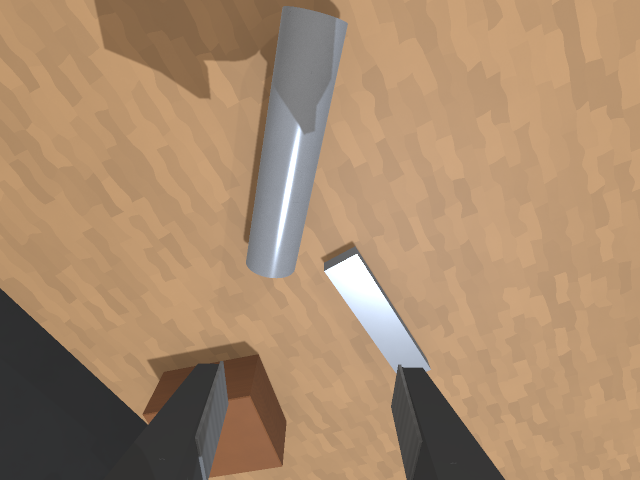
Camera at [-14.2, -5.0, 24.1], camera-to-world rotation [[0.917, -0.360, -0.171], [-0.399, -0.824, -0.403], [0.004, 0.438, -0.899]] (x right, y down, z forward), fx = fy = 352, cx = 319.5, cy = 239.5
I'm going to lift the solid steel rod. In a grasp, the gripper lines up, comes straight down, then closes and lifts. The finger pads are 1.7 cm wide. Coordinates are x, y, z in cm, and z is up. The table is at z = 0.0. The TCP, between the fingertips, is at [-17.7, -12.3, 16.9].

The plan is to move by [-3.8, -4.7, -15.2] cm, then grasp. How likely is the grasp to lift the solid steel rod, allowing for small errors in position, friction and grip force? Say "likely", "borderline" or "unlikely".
unlikely

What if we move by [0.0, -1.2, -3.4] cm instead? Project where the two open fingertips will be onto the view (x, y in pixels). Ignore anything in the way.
[262, 333] and [387, 335]
